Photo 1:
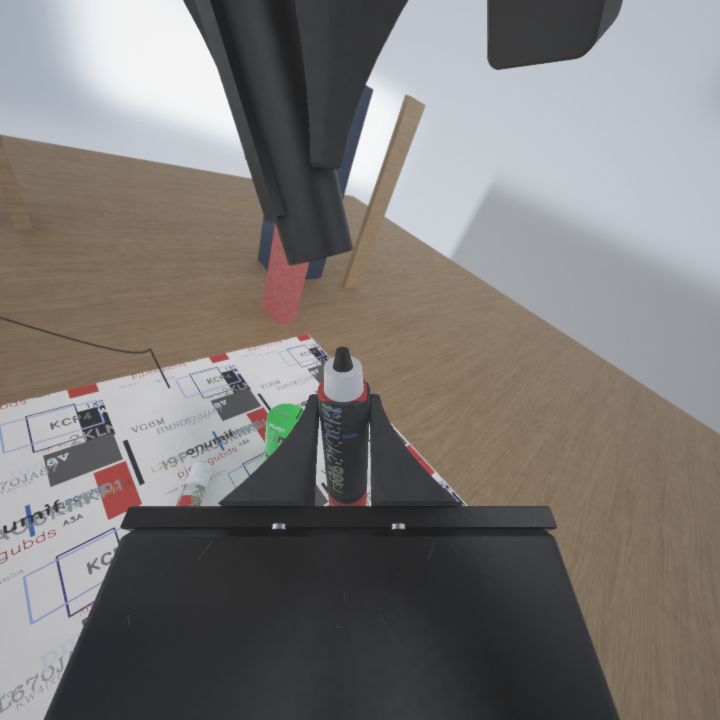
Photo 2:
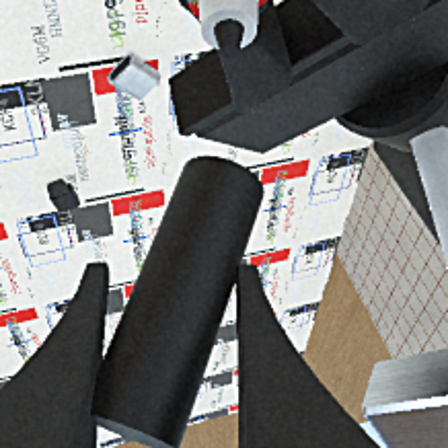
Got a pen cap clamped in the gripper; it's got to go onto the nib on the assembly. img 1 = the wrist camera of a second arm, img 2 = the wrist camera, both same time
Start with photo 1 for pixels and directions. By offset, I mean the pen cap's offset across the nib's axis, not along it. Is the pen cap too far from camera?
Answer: No
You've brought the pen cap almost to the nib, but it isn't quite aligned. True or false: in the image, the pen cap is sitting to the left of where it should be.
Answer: True
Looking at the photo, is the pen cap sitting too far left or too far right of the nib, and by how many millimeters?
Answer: Too far left, 5.1 mm
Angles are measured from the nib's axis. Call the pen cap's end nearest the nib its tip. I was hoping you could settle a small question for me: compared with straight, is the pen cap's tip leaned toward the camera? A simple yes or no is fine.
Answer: Yes
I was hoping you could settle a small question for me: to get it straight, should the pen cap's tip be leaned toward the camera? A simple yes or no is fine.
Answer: No
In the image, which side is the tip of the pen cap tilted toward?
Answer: Right
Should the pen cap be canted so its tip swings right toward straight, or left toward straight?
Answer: Left
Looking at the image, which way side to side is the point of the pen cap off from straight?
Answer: Right
